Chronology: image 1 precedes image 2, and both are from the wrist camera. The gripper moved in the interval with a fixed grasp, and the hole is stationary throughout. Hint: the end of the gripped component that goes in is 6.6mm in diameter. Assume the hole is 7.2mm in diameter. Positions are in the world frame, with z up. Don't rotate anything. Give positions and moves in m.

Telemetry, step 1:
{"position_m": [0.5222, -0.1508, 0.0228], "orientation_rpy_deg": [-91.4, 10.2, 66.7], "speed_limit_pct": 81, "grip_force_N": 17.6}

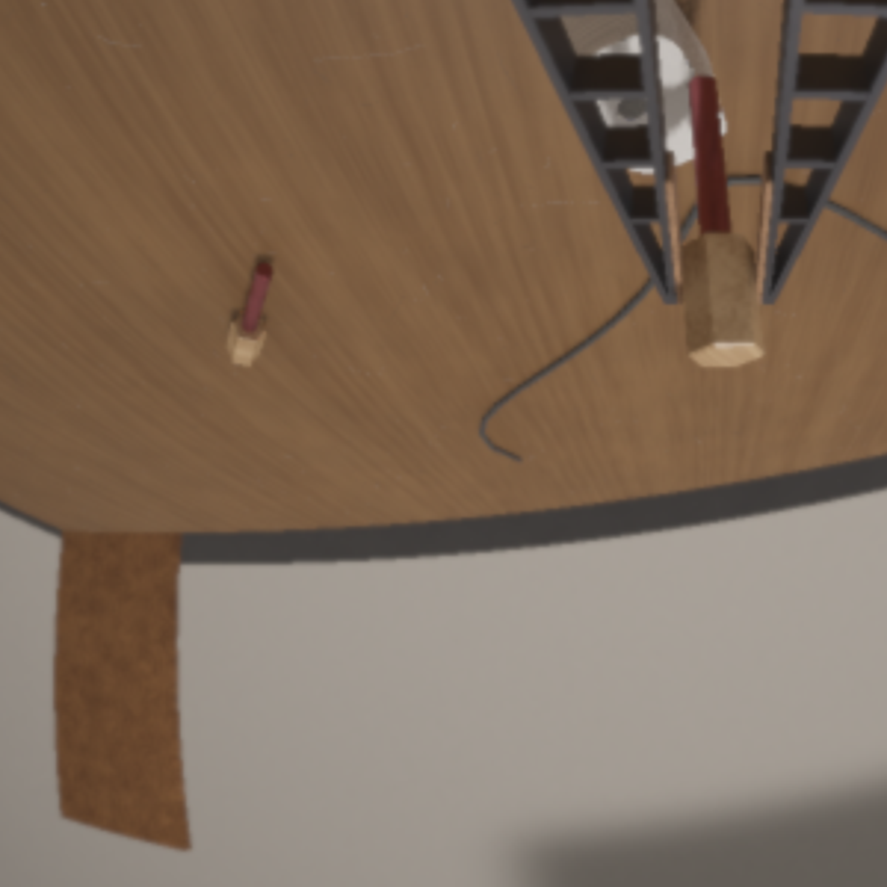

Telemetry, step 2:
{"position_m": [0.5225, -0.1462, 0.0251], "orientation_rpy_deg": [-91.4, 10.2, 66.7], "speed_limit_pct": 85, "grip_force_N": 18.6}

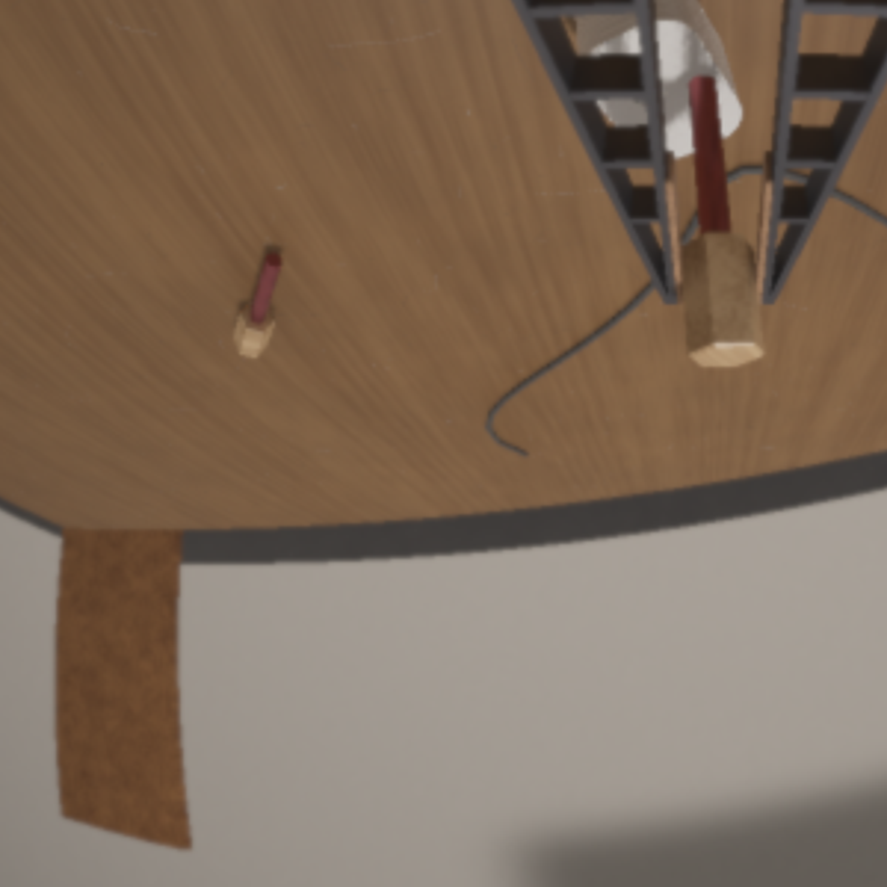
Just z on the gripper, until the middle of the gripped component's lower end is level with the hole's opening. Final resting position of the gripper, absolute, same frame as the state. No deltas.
[0.5225, -0.1462, 0.0221]
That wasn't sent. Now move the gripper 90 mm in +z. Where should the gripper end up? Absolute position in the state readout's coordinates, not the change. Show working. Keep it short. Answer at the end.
Now at [0.5225, -0.1462, 0.0251]
Move by [0.0000, 0.0000, 0.0900]
x: 0.5225 + 0.0000 = 0.5225
y: -0.1462 + 0.0000 = -0.1462
z: 0.0251 + 0.0900 = 0.1151
Answer: [0.5225, -0.1462, 0.1151]
